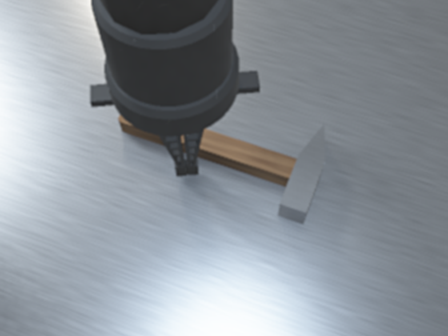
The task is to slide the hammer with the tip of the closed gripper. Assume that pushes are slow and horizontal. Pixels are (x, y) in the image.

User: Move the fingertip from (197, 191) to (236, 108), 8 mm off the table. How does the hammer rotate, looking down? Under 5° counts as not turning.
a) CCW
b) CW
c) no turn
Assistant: b
